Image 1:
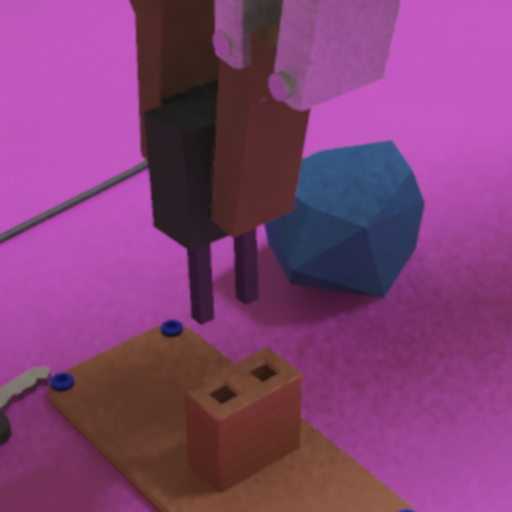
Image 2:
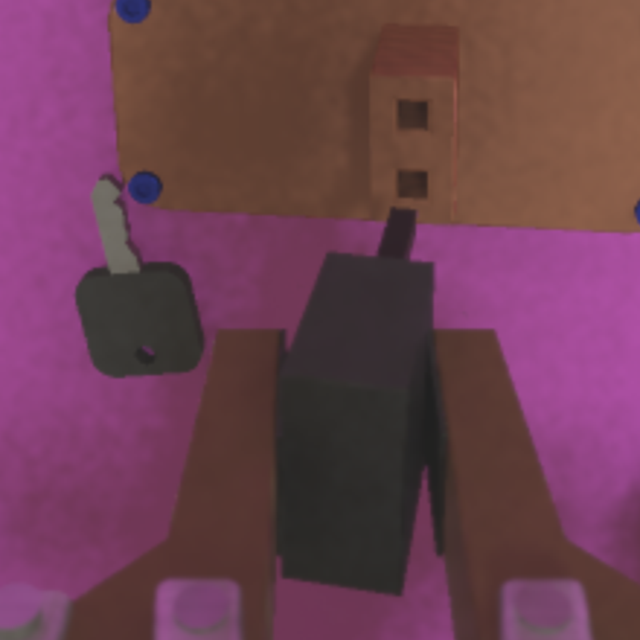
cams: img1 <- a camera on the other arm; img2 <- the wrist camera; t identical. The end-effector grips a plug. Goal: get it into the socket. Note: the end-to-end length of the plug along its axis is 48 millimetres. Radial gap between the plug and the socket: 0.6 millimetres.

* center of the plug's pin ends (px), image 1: (225, 308)
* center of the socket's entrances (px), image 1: (243, 381)
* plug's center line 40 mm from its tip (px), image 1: (217, 139)
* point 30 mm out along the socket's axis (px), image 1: (242, 276)
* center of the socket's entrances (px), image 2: (412, 152)
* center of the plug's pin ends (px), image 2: (402, 258)
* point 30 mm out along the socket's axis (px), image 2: (398, 251)
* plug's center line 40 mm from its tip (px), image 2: (354, 441)
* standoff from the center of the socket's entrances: 23.7 mm
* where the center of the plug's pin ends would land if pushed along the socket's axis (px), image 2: (412, 180)
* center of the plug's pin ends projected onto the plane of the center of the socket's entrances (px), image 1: (227, 390)
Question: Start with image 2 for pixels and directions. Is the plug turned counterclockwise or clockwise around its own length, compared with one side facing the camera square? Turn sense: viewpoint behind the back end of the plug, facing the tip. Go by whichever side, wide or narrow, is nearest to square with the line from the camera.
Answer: counterclockwise
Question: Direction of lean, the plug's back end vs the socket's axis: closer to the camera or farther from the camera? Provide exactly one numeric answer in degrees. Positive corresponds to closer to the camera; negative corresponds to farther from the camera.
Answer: 1.1
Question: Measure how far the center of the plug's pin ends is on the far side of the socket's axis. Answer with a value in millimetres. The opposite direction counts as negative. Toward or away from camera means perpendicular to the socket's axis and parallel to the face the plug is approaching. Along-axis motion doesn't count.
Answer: 4.8
